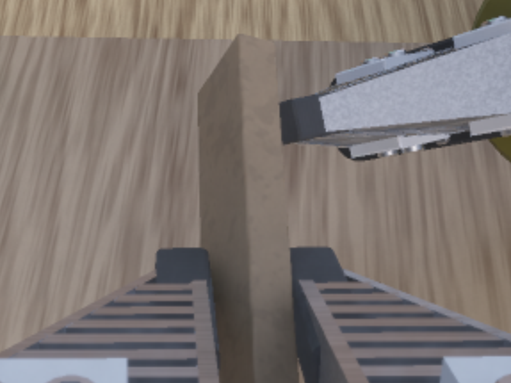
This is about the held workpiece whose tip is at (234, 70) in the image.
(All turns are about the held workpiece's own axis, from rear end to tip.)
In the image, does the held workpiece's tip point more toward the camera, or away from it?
Away

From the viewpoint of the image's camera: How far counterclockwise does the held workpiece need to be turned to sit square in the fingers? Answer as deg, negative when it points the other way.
21

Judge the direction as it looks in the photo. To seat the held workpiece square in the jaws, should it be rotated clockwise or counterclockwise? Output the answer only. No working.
Counterclockwise

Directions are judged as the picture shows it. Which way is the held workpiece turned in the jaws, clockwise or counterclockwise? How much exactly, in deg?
Clockwise, 21°
